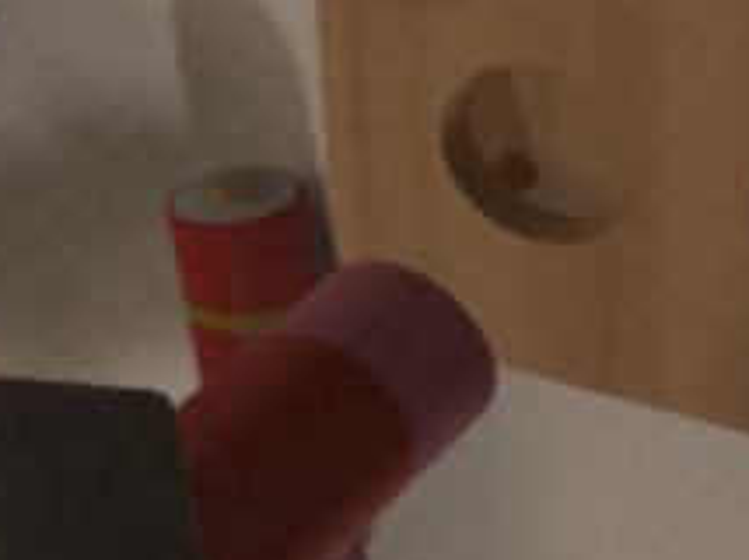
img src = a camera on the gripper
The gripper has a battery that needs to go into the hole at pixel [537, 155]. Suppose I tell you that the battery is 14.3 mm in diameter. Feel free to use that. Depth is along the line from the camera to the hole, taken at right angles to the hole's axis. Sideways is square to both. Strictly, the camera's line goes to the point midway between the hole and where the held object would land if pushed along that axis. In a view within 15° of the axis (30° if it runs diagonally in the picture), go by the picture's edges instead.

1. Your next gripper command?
Swing the battery's back end 6° to the near side, pivoting on its leading end. Move the battery 3.1 mm toward the top of the picture and 8.2 mm to the near side. Then push it straight in.
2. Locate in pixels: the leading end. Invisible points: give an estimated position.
(408, 340)
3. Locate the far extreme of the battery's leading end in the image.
(363, 383)
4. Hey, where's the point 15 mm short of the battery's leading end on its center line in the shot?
(289, 449)
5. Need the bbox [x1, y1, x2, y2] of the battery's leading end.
[323, 257, 499, 423]
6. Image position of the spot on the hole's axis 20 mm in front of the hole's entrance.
(411, 274)
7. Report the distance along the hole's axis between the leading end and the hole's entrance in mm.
16.3 mm
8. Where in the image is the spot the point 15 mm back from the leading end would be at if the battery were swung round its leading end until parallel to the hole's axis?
(303, 443)
